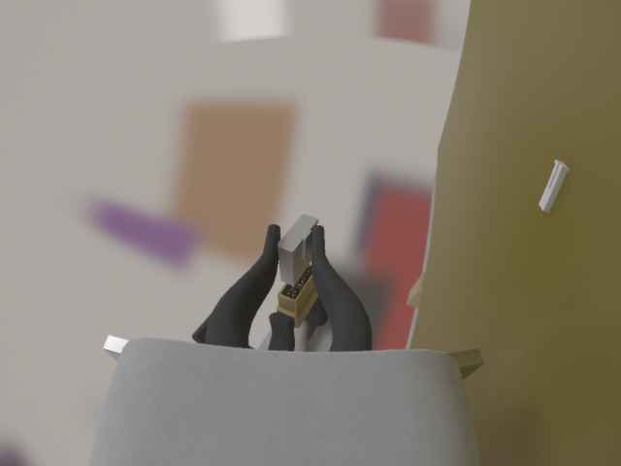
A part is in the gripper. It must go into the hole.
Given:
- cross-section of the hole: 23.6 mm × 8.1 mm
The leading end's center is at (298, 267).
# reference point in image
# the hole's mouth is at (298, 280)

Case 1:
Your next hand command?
It's lined up and straight, so slide it straight in.

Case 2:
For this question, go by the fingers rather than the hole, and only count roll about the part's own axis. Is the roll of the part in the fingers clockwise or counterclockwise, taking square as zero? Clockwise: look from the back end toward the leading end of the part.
Clockwise

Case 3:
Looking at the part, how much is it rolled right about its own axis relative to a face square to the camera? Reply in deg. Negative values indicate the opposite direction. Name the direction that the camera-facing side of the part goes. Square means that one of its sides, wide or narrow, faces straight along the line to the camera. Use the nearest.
-28

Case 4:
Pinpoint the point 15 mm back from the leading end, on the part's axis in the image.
(298, 244)

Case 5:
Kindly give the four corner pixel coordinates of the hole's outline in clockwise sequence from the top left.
(302, 262), (315, 267), (295, 299), (280, 293)

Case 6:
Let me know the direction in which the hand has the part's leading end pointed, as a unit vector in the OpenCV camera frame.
[-0.02, 0.77, 0.64]

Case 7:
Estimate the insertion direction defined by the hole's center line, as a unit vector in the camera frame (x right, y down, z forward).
[-0.02, 0.77, 0.64]

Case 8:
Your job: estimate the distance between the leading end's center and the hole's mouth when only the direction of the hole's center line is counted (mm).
10

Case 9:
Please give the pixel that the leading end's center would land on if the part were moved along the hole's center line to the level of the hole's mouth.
(298, 280)

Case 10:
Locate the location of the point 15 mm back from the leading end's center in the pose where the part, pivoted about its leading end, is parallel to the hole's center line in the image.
(298, 244)
